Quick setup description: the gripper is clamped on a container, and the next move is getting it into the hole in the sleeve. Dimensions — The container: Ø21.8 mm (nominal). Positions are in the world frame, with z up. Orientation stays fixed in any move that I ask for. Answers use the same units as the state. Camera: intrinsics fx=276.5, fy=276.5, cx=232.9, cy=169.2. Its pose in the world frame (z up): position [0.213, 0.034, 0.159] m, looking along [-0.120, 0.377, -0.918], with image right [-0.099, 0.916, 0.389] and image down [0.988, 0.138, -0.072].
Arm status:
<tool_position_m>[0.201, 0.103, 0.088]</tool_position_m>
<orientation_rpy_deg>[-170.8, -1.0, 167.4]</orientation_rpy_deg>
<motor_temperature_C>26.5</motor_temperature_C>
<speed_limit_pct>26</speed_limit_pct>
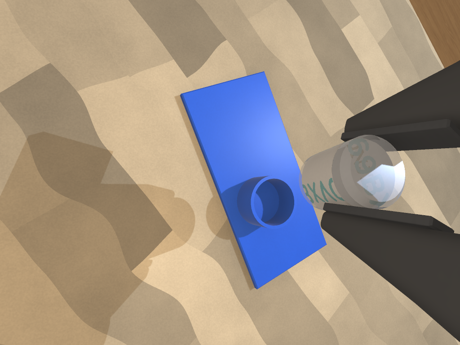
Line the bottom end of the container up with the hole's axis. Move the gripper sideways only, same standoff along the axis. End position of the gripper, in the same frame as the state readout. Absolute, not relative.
[0.210, 0.103, 0.088]
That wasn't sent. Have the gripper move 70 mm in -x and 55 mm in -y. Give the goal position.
[0.131, 0.048, 0.088]
